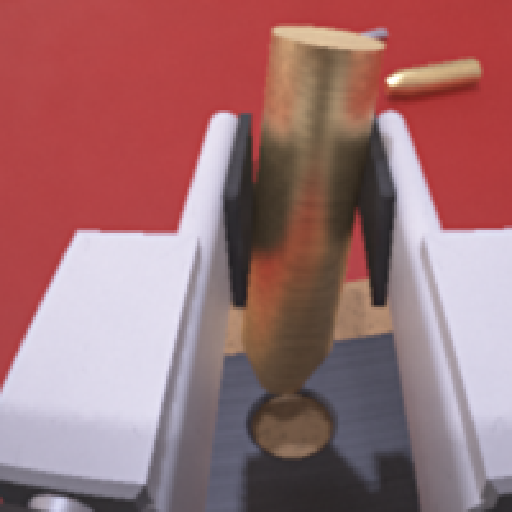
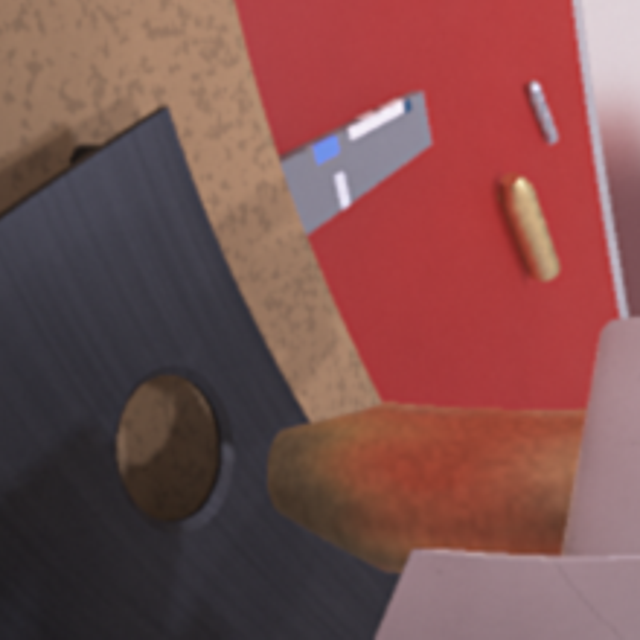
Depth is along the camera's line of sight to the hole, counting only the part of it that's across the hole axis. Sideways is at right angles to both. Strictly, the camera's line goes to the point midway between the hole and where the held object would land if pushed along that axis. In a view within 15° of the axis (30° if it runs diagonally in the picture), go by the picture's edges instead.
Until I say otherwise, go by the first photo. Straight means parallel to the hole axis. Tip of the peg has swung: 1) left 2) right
1
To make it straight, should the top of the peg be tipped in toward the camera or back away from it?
It should be tipped 9 degrees in toward the camera.
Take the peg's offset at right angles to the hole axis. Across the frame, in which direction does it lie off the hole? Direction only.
left
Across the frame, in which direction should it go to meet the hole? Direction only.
right
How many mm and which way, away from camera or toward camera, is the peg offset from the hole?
1 mm toward the camera.
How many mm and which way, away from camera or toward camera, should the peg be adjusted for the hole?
1 mm away from the camera.
